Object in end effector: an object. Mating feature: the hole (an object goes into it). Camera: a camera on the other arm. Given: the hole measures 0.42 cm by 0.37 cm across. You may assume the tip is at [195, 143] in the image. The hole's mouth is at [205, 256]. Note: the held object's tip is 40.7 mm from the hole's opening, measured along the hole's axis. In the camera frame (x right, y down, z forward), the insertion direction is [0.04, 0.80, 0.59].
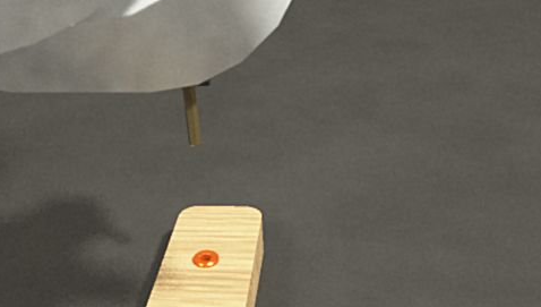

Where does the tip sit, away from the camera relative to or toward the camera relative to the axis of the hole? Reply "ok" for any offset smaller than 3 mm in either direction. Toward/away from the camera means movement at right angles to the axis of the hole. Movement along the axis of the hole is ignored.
ok
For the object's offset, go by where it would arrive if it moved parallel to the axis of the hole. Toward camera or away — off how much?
2.4 mm away from the camera.
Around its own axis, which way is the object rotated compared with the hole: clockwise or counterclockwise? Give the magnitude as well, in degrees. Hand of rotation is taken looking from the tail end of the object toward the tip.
Unclear from this view: somewhere between 24 degrees clockwise and 16 degrees counterclockwise. A closer look or another angle would help.
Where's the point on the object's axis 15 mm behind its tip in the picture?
[189, 97]
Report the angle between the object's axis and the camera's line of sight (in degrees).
63 degrees
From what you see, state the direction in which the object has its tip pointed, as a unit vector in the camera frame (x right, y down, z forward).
[0.04, 0.80, 0.59]
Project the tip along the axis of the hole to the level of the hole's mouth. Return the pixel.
[207, 252]
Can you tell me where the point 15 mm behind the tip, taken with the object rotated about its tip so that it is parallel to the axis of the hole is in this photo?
[189, 97]
